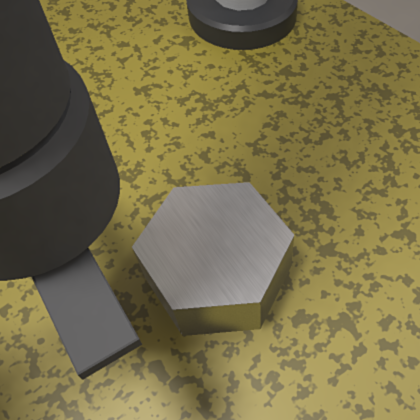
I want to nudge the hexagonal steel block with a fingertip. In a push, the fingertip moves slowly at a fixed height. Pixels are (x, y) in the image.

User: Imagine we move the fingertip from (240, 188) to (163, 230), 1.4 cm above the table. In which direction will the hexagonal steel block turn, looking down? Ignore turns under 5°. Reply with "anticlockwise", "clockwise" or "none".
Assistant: anticlockwise

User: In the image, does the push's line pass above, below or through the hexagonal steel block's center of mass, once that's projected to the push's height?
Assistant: Above it

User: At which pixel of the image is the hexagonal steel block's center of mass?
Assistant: (216, 257)

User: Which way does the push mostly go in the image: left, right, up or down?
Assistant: left
